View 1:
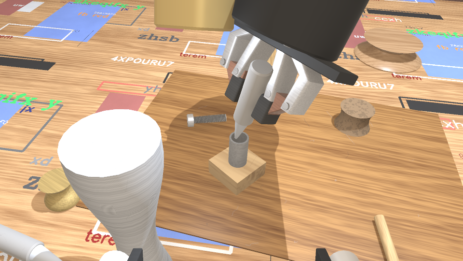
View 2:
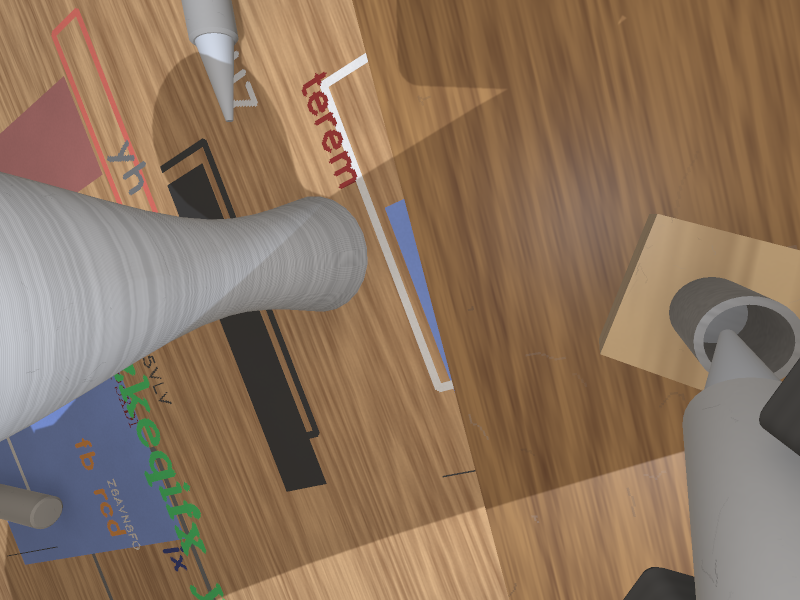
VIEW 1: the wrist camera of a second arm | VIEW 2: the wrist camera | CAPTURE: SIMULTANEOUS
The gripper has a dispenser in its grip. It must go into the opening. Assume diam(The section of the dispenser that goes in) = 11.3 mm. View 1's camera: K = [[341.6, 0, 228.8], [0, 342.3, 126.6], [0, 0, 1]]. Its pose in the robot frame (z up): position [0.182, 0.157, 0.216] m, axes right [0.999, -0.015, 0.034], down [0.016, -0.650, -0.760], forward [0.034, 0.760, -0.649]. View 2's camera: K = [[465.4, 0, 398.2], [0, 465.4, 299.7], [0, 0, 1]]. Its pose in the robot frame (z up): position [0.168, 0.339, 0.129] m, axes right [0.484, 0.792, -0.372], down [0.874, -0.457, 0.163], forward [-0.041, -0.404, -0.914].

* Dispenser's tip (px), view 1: [235, 137]
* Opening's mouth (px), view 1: [239, 137]
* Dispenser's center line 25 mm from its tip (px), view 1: [243, 117]
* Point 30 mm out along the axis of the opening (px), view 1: [241, 105]
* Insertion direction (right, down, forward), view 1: [-0.03, 0.76, 0.65]
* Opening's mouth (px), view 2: [747, 342]
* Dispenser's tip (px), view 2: [727, 335]
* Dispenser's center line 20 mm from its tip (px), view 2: [747, 408]
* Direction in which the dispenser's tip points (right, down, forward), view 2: [0.44, -0.39, 0.81]
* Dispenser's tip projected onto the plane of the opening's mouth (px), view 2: [725, 333]
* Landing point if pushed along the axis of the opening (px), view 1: [235, 139]
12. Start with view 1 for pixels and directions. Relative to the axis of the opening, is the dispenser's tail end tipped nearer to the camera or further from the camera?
Nearer
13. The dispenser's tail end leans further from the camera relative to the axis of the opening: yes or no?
No
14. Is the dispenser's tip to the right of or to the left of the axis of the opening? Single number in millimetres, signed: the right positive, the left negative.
-2.4
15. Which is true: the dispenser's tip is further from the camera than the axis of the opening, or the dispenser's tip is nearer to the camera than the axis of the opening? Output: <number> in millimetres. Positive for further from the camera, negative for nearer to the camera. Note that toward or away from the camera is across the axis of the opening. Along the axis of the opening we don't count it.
-2.4
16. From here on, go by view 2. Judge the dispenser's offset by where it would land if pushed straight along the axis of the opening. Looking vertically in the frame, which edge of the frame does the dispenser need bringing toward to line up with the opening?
The bottom edge
